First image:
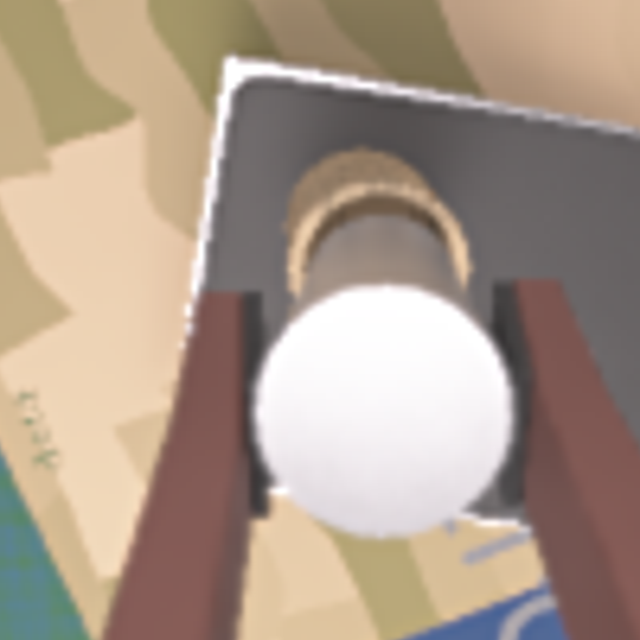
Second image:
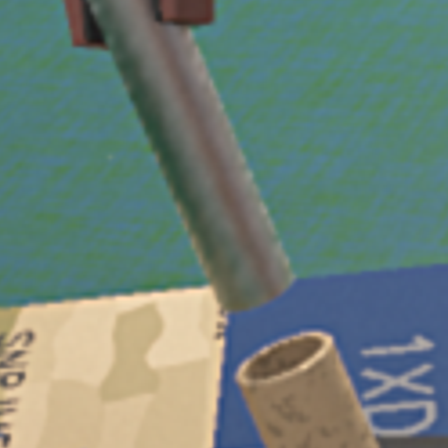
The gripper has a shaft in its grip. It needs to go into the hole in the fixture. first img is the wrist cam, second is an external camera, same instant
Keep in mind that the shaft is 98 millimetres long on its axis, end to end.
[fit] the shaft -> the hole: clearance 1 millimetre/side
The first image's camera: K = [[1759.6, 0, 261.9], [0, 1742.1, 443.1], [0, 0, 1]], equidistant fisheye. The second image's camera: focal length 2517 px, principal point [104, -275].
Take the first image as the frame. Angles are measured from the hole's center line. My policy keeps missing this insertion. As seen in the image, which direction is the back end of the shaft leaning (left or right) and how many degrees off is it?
Left, 4 degrees
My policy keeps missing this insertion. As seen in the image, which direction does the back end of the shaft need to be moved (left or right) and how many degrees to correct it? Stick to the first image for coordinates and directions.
Right, 4 degrees
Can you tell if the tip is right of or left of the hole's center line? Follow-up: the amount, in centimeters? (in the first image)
0.08 cm left
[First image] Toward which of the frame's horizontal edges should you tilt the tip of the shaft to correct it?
Toward the top edge
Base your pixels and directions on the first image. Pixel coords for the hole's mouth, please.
[379, 269]
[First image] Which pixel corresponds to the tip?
[382, 289]
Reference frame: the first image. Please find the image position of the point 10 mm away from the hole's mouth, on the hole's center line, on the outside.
[383, 280]
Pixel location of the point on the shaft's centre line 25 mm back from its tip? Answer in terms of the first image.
[382, 311]
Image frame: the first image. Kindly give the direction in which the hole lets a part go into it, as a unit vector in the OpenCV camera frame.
[0.00, -0.25, 0.97]
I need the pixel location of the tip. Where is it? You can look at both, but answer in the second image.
[256, 290]
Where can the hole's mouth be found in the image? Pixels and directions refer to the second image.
[283, 357]
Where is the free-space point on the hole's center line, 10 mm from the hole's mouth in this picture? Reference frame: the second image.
[268, 322]
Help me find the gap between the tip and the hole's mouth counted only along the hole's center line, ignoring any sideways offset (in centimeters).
1.93
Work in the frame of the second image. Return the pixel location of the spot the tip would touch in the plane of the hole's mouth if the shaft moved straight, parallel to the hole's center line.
[285, 357]
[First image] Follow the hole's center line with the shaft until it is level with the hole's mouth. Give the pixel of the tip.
[374, 268]
